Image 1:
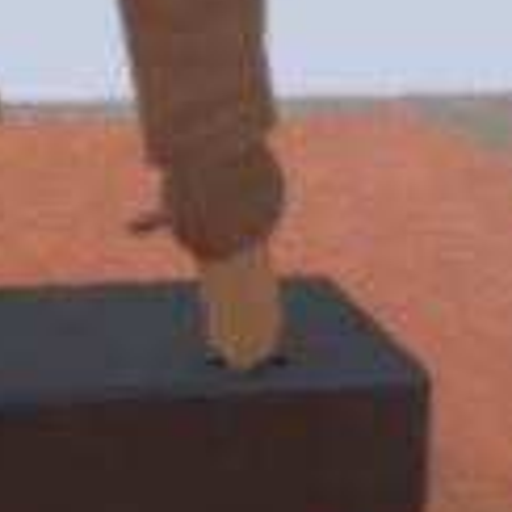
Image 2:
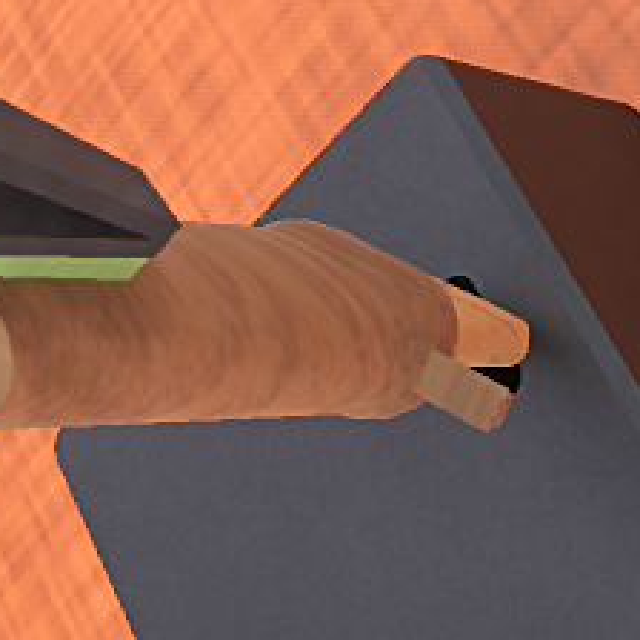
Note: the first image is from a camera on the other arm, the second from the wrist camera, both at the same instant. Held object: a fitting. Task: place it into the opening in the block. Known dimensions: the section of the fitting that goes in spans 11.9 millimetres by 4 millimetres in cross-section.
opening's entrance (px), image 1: (249, 361)
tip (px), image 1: (252, 359)
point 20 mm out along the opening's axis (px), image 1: (251, 223)
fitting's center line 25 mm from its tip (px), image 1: (223, 194)
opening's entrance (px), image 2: (478, 338)
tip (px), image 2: (490, 320)
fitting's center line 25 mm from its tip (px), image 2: (333, 318)
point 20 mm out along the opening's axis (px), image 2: (311, 313)
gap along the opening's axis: 0.1 cm
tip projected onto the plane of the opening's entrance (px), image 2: (498, 321)
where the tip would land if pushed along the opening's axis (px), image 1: (252, 366)

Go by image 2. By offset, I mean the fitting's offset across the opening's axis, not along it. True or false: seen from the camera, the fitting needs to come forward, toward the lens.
False

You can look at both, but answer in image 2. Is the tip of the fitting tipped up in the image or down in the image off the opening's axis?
up

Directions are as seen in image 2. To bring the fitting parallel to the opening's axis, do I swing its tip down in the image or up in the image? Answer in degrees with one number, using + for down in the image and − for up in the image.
4

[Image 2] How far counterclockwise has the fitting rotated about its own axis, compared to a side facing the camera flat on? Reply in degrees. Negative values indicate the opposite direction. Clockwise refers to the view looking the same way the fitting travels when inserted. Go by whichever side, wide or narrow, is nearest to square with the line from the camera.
-24

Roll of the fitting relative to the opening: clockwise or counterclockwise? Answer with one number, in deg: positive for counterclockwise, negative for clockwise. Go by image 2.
27

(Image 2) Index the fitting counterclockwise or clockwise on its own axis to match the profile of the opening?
clockwise

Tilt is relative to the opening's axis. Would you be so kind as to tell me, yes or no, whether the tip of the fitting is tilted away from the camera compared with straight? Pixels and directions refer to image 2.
Yes

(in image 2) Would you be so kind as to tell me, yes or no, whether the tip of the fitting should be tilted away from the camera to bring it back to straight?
No

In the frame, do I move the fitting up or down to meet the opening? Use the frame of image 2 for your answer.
down

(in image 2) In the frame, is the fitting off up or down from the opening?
up
